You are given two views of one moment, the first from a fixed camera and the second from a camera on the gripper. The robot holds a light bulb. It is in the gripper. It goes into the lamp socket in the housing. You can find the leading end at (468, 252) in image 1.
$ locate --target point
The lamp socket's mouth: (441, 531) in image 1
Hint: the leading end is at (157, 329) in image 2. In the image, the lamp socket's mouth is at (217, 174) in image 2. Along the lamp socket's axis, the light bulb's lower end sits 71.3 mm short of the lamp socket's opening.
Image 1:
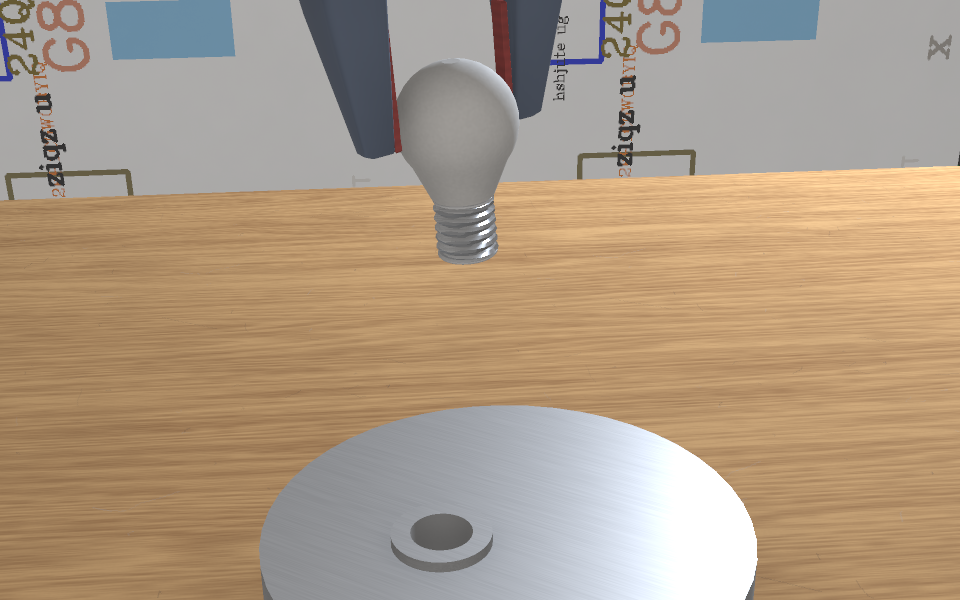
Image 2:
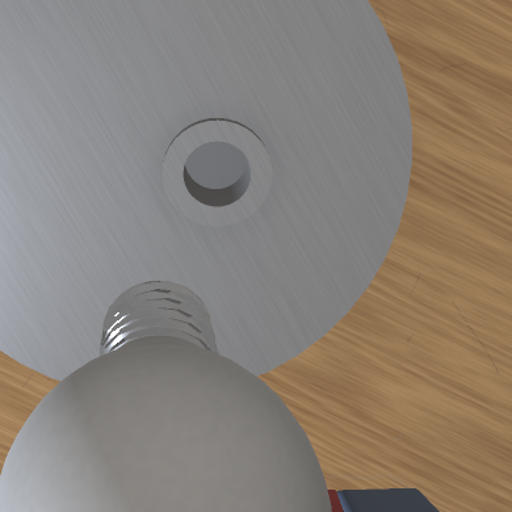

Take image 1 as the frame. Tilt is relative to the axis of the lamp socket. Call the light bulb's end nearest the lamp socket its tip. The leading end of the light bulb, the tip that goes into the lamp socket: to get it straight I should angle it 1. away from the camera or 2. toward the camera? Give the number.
2

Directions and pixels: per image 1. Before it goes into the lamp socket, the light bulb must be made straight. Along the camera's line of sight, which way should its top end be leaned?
Away from the camera

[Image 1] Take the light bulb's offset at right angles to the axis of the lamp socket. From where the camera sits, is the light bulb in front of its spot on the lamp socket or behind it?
behind

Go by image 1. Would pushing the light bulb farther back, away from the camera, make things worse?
Yes

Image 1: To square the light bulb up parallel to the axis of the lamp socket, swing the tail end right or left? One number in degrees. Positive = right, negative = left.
4
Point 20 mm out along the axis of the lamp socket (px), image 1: (439, 461)
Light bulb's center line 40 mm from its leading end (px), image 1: (452, 78)
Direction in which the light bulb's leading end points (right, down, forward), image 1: [0.08, 0.90, 0.44]
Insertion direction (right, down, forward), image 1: [0.01, 0.91, 0.41]
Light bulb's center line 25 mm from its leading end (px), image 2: (160, 471)
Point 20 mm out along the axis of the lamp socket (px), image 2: (219, 201)
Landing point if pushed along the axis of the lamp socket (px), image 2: (177, 175)
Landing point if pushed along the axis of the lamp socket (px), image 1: (472, 519)
